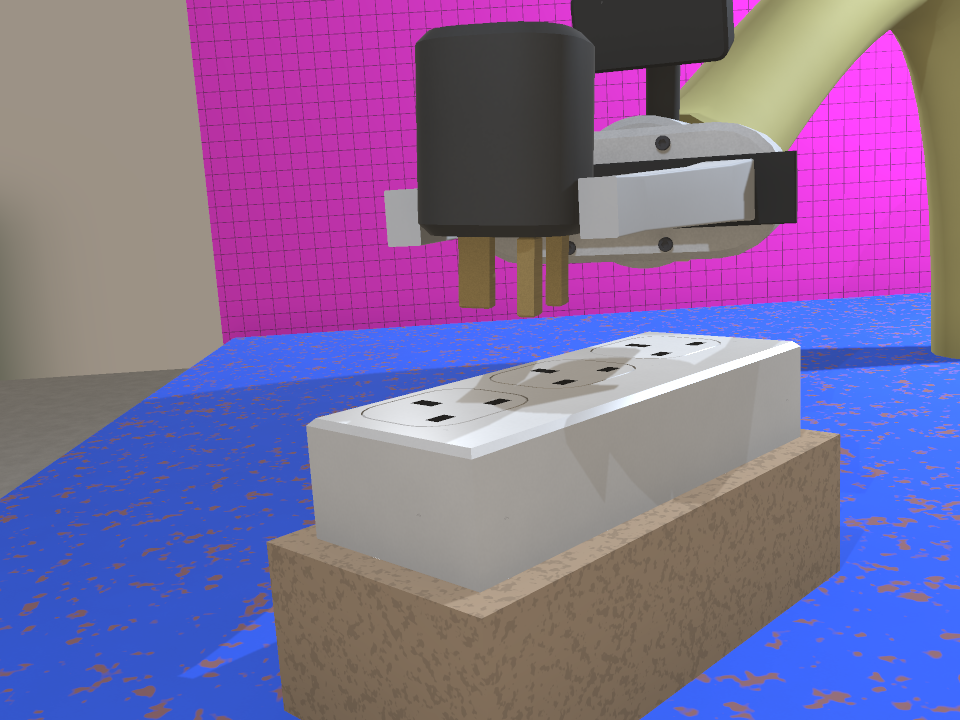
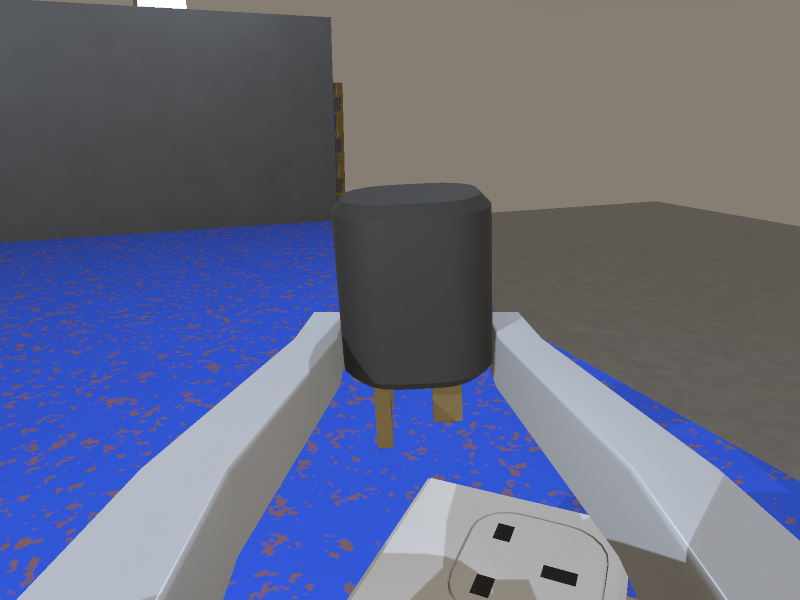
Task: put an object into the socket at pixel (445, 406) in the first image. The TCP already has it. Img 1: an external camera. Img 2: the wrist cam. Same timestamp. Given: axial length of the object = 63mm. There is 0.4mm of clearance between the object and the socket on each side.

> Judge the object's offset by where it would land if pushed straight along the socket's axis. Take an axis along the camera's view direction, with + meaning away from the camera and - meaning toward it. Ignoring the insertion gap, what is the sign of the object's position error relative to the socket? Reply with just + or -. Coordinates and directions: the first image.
-

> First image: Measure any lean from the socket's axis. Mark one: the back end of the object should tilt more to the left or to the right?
left

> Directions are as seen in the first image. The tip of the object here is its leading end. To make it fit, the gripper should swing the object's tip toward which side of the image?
Right

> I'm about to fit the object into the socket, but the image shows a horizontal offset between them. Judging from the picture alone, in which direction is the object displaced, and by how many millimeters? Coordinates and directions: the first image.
Right, 17.3 mm.
